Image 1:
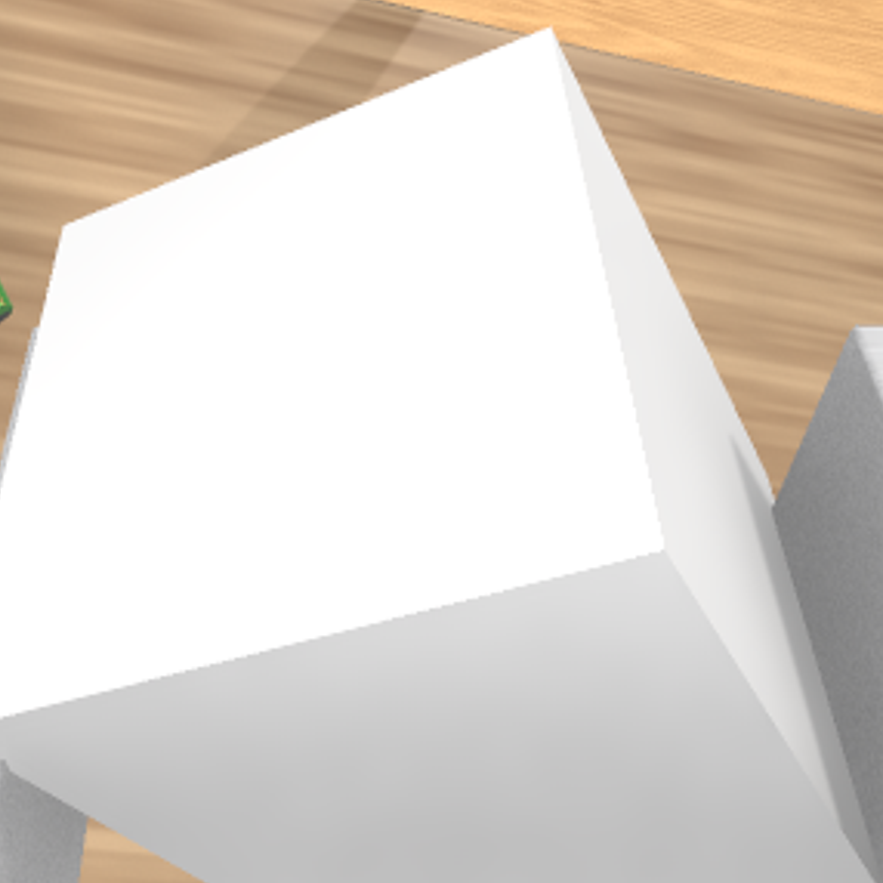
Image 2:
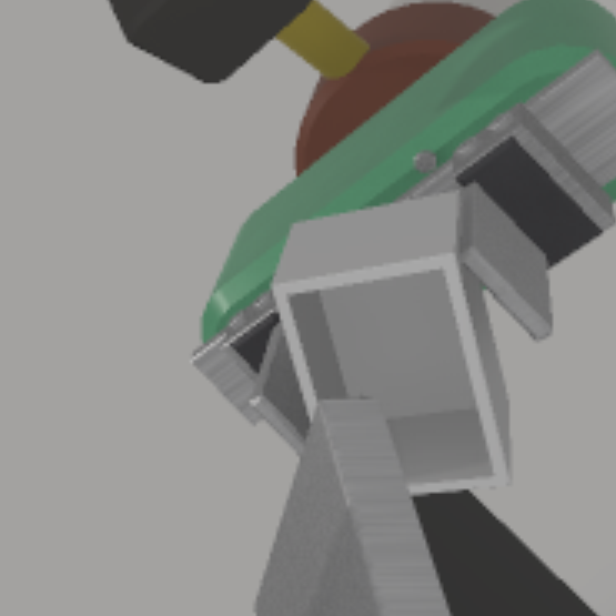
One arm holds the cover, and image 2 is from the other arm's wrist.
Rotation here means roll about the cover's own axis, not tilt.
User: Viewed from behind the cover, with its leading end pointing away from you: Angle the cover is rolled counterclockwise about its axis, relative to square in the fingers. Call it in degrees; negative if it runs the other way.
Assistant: +27.6
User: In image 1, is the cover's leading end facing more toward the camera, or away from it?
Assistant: Away
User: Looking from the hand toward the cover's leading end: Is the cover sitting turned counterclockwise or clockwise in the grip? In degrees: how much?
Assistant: Counterclockwise, 27.6°
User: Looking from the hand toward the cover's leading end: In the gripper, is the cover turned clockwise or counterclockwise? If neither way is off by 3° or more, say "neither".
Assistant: Counterclockwise
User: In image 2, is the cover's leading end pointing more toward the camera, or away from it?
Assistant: Toward
